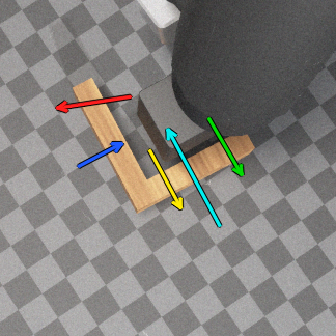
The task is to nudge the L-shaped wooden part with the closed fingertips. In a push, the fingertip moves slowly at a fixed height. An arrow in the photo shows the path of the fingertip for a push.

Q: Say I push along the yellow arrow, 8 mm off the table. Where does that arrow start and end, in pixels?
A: From (149, 150) to (180, 207)

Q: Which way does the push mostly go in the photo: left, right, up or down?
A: down

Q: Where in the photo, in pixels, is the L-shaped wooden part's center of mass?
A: (151, 155)

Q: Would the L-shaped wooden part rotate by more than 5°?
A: No
